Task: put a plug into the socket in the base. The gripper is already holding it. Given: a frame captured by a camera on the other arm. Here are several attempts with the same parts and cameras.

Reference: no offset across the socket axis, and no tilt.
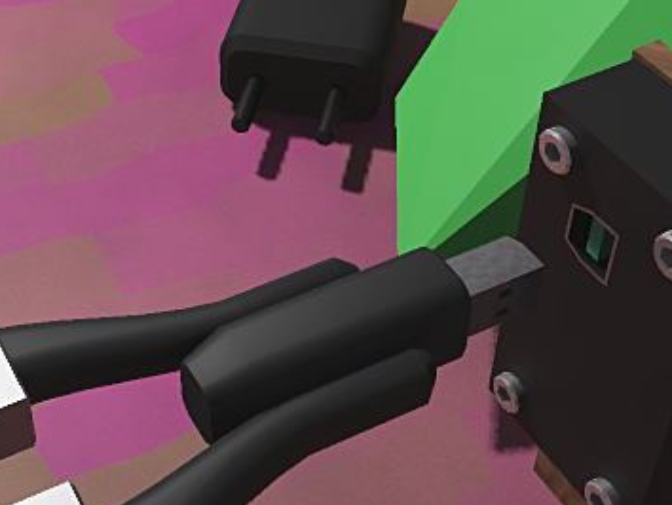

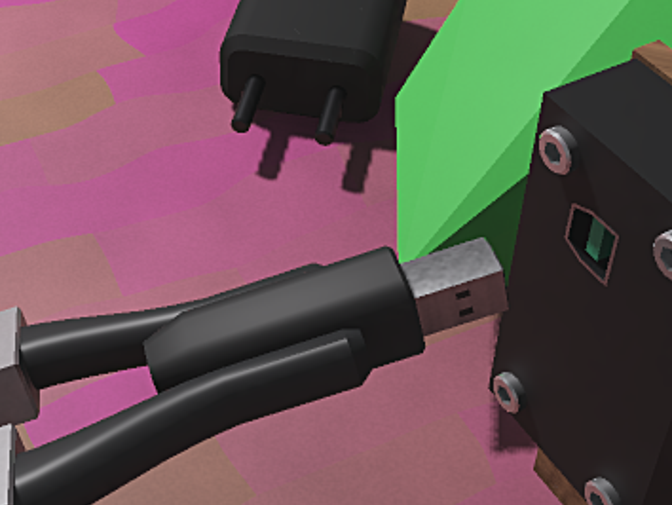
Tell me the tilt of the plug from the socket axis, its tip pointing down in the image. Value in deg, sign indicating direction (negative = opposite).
+5

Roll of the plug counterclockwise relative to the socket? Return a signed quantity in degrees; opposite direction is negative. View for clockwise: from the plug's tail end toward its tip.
+3
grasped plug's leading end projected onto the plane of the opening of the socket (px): [572, 238]
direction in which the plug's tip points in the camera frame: [0.94, -0.32, -0.08]

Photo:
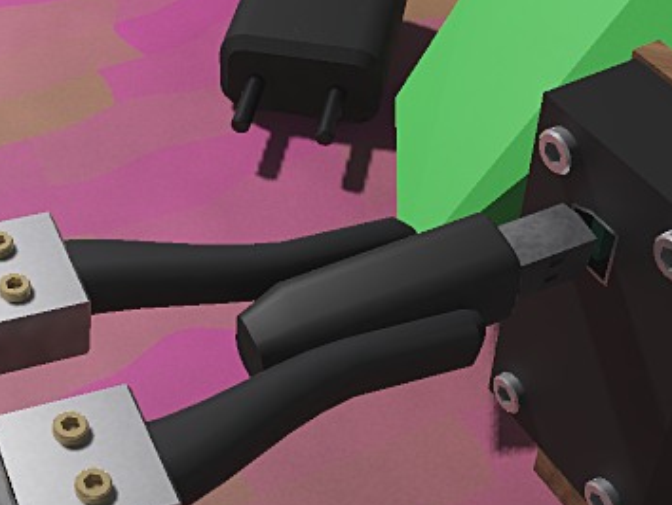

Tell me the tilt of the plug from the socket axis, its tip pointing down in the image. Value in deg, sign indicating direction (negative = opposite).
+2

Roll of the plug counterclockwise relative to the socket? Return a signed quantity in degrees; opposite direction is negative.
-8
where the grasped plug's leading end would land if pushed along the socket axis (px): [579, 234]
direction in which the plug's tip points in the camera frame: [0.94, -0.30, 0.18]

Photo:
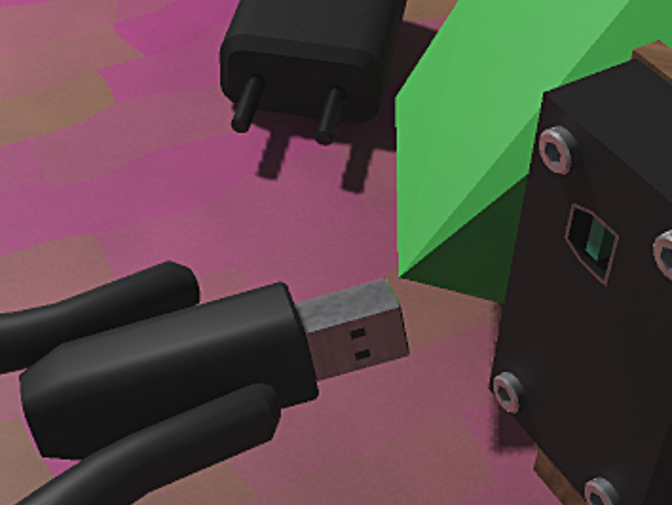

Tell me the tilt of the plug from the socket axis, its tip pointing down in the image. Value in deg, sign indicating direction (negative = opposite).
+6

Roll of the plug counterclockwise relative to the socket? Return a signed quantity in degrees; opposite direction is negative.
+11
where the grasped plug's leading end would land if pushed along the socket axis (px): [595, 231]
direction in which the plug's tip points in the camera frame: [0.96, -0.28, -0.04]
